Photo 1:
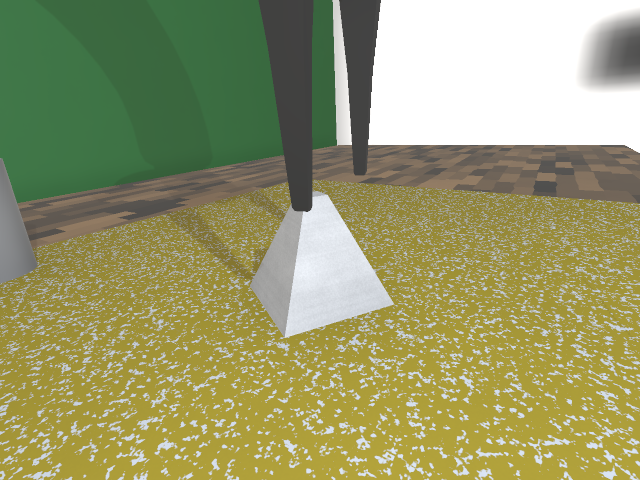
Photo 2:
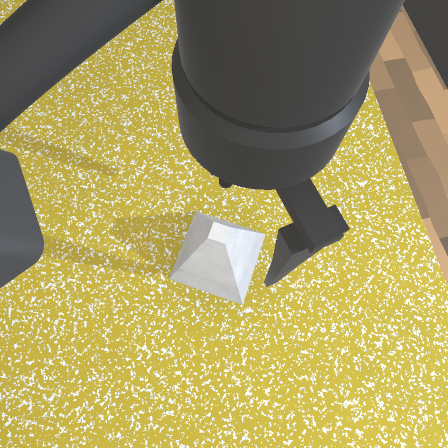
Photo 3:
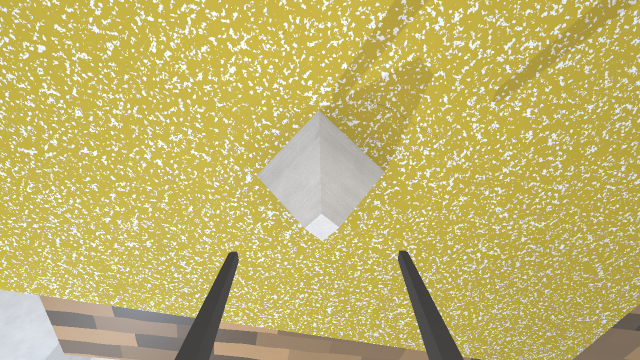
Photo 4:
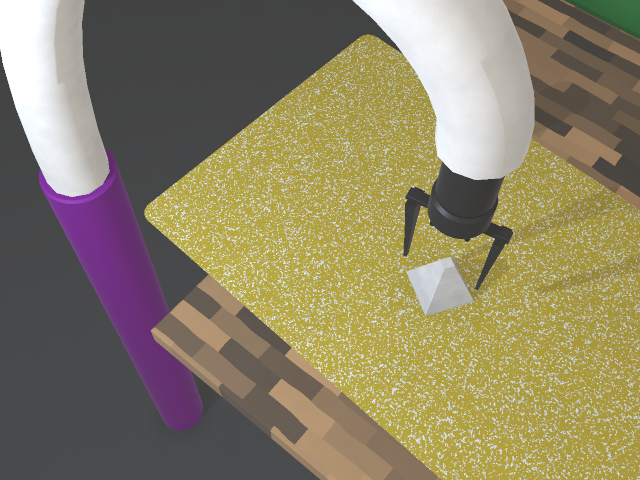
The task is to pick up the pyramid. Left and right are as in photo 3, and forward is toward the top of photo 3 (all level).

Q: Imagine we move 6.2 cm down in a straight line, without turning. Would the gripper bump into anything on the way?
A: Yes
